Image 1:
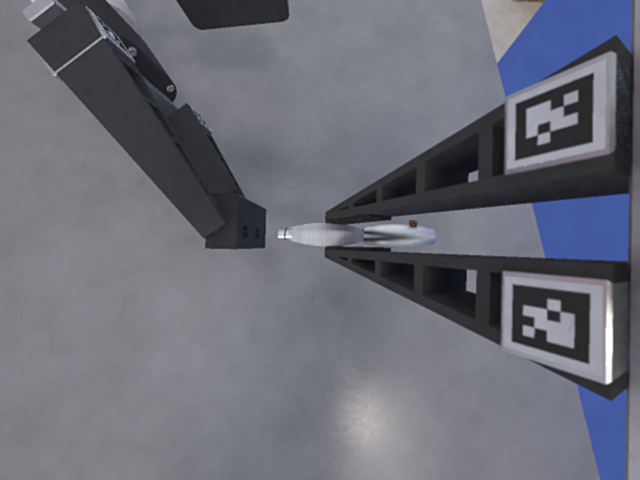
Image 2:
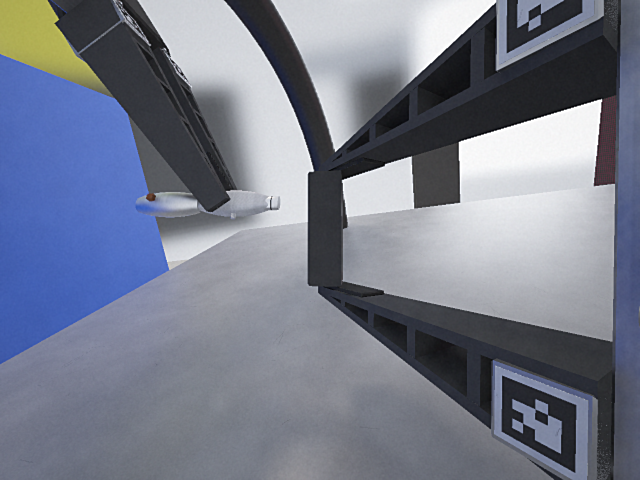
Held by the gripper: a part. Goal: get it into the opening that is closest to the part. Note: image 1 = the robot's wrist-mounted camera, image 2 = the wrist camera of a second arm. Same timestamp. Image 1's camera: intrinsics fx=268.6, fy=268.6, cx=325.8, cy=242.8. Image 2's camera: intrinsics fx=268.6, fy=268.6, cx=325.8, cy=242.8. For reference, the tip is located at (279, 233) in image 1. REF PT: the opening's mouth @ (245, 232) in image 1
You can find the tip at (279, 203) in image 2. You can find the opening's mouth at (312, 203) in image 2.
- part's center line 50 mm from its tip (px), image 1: (373, 235)
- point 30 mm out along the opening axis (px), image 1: (300, 233)
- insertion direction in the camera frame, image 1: [-1.00, -0.02, 0.04]
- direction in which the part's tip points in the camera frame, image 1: [-1.00, -0.02, 0.04]
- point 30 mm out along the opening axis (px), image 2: (258, 204)
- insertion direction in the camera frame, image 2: [1.00, 0.00, -0.09]
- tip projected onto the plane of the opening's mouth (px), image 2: (312, 202)
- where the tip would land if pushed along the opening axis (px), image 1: (245, 232)

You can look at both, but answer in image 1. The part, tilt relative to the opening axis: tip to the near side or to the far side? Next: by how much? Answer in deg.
0°

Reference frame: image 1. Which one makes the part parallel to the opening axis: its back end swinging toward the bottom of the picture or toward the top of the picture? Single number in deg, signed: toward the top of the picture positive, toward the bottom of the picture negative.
0

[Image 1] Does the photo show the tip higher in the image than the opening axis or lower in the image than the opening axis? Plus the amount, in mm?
lower, 0.3 mm

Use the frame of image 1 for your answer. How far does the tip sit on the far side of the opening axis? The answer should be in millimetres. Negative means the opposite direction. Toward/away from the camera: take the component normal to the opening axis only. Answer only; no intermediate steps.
-0.5

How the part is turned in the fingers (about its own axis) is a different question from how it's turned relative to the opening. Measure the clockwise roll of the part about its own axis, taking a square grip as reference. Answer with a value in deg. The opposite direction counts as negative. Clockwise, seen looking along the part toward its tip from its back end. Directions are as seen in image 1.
-27

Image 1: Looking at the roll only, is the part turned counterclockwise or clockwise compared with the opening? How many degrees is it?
counterclockwise, 27°

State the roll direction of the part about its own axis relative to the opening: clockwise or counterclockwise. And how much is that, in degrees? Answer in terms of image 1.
counterclockwise, 27°
